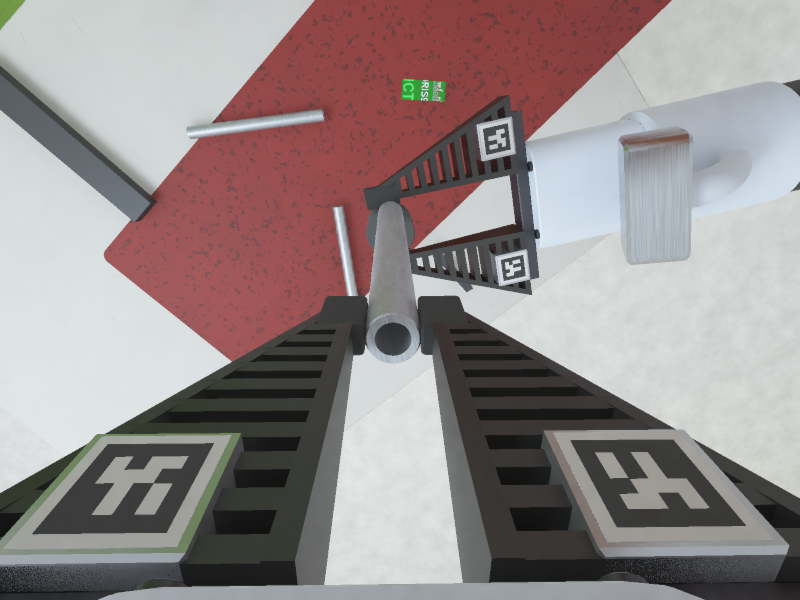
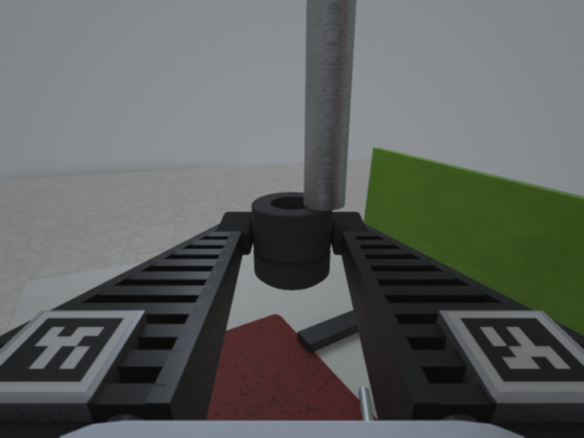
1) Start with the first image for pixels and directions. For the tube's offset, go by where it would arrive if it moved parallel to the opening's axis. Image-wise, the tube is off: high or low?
High
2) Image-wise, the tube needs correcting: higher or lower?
Lower
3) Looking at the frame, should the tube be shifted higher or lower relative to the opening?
Lower
